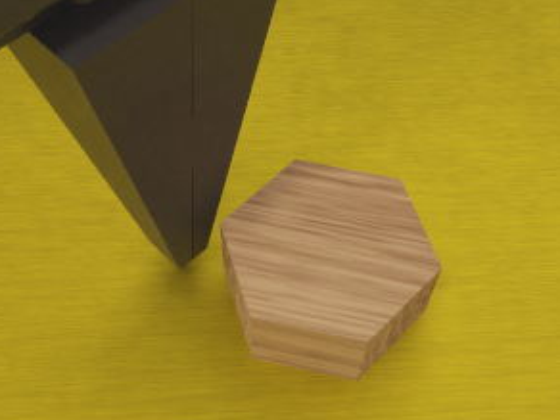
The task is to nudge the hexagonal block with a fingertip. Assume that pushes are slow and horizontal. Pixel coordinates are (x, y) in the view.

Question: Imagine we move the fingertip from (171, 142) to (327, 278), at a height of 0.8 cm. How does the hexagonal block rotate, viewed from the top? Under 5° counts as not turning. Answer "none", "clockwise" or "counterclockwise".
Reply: none
